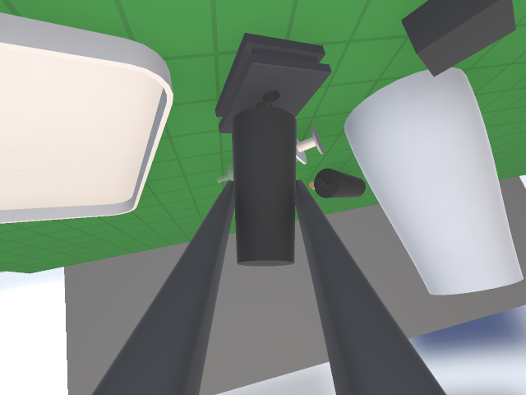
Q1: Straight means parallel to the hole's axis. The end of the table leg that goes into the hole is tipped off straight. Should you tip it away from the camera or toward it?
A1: toward
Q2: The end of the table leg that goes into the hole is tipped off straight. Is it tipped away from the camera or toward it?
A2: away
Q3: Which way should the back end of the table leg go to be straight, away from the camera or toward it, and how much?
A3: Away from the camera, 4 degrees.
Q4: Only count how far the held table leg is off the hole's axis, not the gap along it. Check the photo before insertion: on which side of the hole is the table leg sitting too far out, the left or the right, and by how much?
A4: The left, 4.3 mm
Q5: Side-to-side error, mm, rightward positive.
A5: -4.3 mm
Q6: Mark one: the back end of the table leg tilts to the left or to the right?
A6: left
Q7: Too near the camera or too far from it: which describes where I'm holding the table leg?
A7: Too far from it.
